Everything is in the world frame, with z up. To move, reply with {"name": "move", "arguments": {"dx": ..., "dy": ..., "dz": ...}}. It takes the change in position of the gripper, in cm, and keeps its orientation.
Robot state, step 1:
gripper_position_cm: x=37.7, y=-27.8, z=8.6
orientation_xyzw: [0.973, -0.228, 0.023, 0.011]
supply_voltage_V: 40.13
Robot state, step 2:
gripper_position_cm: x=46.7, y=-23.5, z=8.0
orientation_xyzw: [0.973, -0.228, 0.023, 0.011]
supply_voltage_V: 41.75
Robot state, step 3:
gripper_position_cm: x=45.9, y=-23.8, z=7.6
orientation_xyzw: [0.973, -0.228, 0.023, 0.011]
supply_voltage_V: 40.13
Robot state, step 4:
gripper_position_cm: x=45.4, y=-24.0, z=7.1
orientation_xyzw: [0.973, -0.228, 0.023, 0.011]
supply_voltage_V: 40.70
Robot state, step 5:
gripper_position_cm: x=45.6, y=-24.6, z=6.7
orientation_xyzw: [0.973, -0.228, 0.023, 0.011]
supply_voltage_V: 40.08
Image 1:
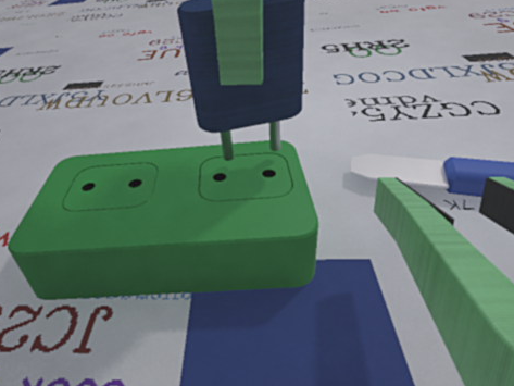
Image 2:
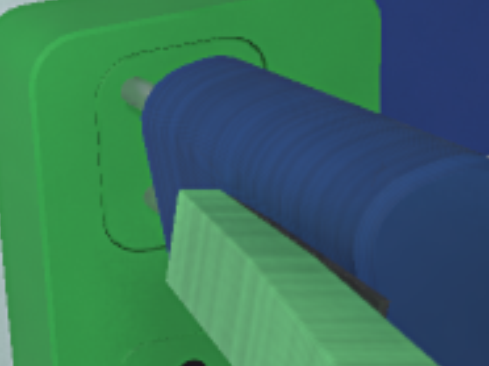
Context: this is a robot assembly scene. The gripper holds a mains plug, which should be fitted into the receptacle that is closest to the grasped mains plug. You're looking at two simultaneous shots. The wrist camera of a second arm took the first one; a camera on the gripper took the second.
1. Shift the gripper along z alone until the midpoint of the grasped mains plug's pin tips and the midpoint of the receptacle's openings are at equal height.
{"name": "move", "arguments": {"dx": 0.0, "dy": 0.0, "dz": -0.4}}
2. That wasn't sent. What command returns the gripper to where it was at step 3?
{"name": "move", "arguments": {"dx": 0.3, "dy": 0.8, "dz": 0.9}}
